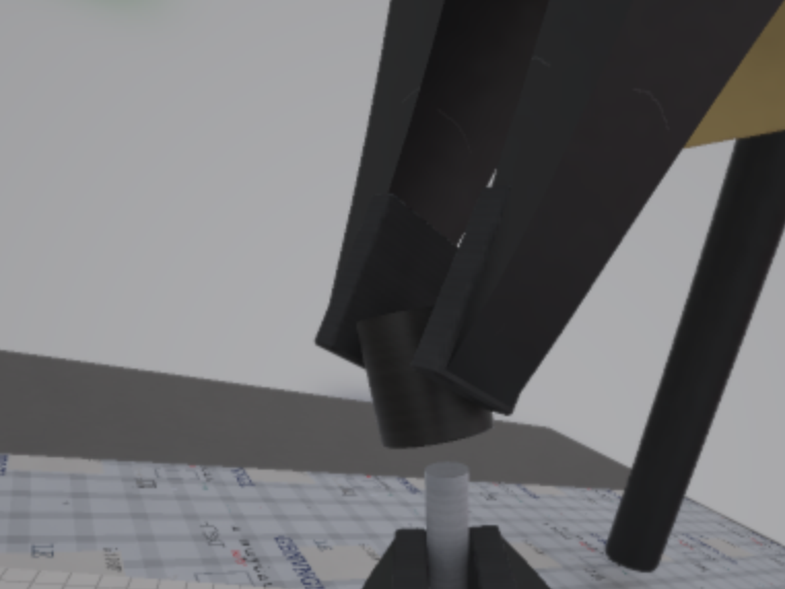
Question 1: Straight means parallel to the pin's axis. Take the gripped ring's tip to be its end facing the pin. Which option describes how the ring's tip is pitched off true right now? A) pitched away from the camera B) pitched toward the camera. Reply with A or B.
B
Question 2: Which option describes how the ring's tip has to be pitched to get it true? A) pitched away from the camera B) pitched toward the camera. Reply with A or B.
A
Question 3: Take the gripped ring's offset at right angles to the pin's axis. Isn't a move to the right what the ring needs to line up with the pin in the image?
Yes
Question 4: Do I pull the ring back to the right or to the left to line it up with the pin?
right
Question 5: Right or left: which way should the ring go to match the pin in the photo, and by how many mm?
Right, 1 mm
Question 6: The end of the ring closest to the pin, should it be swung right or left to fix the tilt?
It should be swung left.
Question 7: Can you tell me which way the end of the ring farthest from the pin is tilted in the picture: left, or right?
Left
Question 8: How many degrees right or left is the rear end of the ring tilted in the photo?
9.8° left.
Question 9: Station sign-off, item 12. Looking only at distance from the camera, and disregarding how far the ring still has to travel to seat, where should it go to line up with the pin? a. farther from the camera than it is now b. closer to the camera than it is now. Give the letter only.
a
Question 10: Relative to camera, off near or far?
Near
